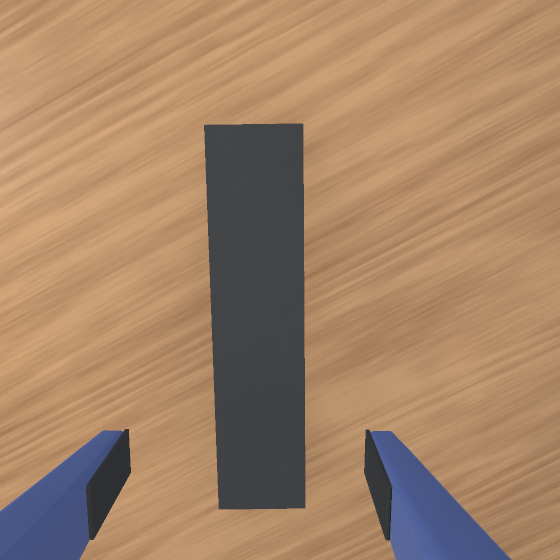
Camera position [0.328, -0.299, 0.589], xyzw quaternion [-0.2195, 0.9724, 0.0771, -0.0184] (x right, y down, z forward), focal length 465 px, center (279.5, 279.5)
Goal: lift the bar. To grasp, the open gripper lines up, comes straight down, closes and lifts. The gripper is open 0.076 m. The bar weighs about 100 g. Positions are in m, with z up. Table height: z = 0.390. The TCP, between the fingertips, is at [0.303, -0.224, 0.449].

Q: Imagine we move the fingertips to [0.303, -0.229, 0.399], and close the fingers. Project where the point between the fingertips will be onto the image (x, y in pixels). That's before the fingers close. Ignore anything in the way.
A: [261, 378]

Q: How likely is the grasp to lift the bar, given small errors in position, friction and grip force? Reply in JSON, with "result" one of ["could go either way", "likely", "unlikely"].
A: {"result": "likely"}

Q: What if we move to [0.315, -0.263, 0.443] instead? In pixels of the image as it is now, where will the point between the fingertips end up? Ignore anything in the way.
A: [266, 324]

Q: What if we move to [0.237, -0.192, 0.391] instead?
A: [356, 499]
